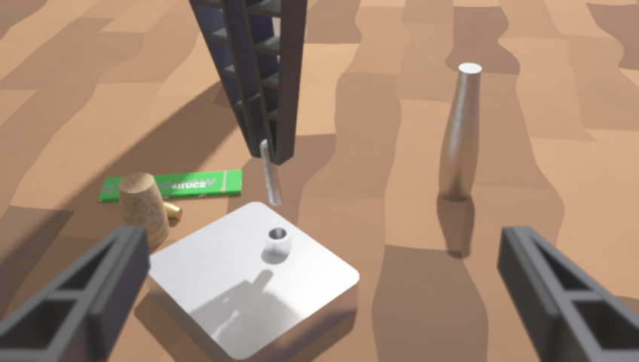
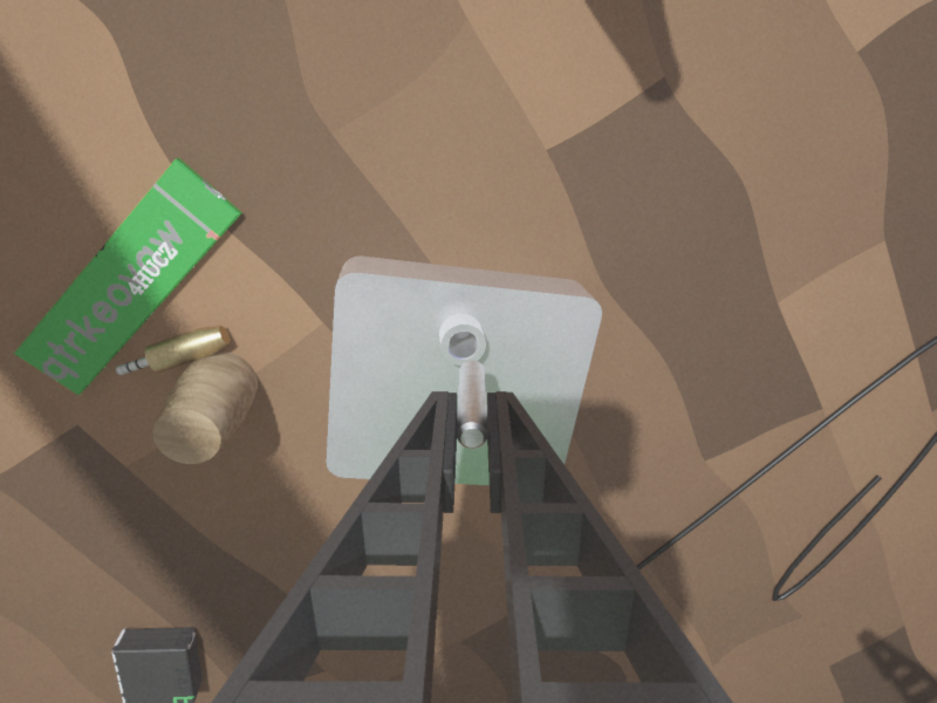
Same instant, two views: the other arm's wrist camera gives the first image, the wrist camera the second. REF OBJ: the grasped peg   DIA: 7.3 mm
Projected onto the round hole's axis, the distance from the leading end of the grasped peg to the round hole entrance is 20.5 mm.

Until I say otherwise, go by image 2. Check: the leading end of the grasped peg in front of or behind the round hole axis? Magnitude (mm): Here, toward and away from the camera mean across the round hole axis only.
1.0 mm in front
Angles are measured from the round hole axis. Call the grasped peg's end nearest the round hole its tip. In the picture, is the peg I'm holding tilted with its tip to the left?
No
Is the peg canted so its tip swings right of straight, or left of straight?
Right
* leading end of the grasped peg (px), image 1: [277, 202]
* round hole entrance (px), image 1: [277, 233]
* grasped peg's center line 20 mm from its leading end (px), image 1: [271, 169]
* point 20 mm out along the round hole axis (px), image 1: [275, 203]
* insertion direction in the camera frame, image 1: [0.03, 0.81, 0.59]
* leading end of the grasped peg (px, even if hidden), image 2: [472, 370]
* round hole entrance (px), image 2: [463, 345]
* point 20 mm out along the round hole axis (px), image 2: [470, 372]
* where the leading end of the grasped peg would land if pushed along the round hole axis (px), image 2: [465, 342]
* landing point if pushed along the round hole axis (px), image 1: [279, 232]
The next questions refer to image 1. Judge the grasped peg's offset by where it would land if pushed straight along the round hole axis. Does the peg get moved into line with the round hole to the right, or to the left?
left
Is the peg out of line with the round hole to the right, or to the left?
right
